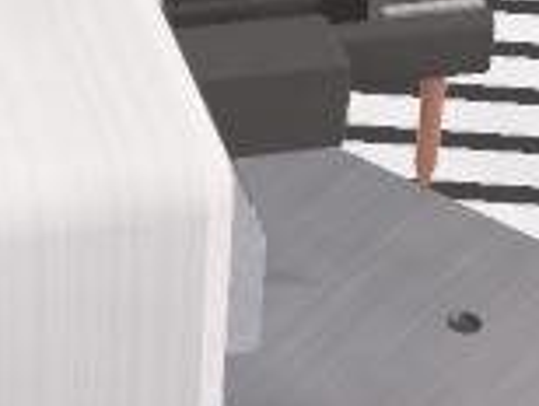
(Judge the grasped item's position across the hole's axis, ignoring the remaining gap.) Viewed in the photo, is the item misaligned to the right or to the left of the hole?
Left
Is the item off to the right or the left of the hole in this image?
The left
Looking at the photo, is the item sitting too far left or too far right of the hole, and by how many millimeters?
Too far left, 11 mm
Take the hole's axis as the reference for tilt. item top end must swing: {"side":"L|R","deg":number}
{"side":"R","deg":3}
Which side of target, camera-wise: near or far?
Far.
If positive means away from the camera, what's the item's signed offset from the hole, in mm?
+5 mm
